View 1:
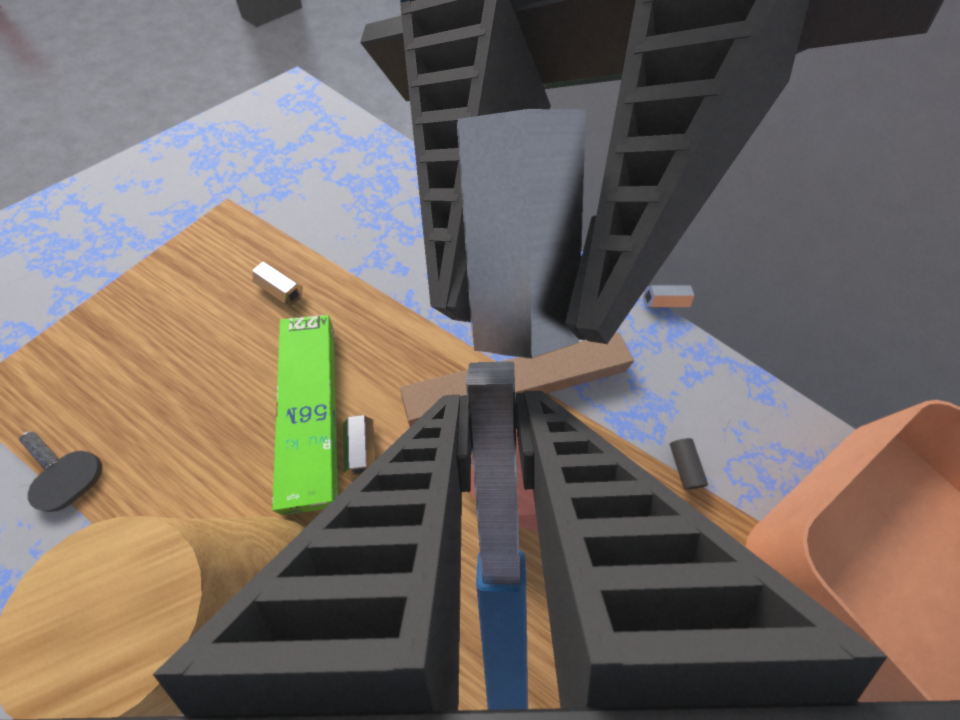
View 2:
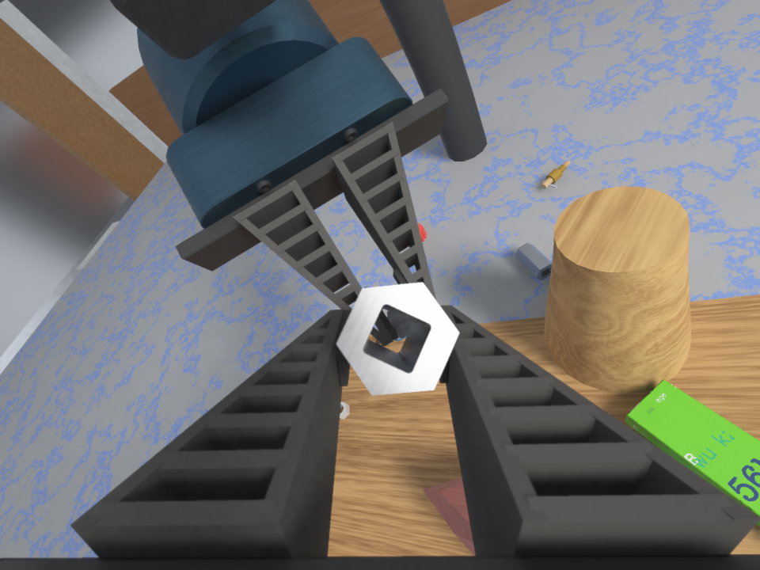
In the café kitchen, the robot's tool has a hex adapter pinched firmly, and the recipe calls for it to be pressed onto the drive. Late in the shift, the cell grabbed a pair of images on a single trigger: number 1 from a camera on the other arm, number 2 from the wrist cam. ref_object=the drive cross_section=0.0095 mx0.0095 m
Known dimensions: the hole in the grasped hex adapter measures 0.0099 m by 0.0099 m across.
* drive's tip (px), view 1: [490, 372]
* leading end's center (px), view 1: [522, 337]
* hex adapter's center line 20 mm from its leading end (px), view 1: [519, 232]
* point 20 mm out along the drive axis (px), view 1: [485, 275]
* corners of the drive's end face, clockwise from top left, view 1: [469, 362], [514, 361], [515, 383], [465, 384]
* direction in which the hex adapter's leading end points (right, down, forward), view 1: [0.07, 0.92, 0.39]
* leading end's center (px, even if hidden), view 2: [390, 330]
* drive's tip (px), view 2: [406, 318]
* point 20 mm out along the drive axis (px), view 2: [410, 314]
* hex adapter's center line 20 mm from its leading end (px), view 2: [393, 333]
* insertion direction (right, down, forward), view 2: [0.05, 0.15, 0.99]
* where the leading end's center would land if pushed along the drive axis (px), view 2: [390, 331]
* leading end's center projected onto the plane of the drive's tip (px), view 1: [522, 369]
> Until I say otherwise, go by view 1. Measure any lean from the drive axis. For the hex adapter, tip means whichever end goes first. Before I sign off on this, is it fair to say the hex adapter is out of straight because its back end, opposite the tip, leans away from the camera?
Yes
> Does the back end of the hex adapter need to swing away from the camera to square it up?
No
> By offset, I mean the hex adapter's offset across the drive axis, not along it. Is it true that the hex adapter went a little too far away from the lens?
Yes
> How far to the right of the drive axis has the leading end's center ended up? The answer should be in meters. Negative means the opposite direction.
0.006
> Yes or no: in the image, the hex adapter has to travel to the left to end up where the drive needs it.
Yes
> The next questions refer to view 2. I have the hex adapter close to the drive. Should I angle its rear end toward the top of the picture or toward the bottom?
Top
